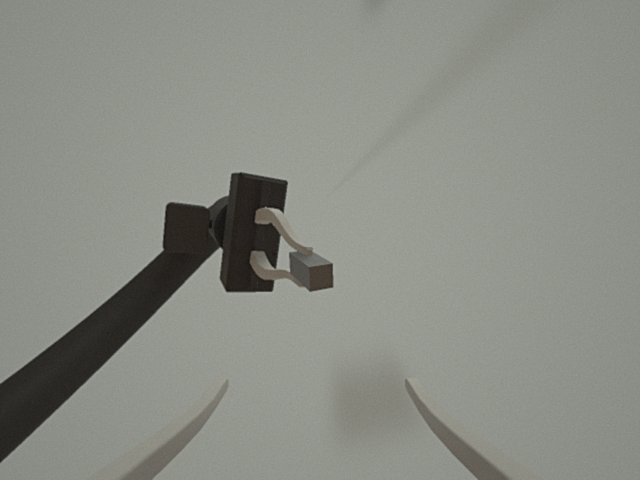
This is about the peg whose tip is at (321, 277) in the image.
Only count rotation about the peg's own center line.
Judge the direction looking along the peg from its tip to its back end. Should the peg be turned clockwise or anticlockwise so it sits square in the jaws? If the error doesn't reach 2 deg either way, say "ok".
clockwise
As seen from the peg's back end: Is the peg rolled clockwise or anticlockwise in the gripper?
clockwise
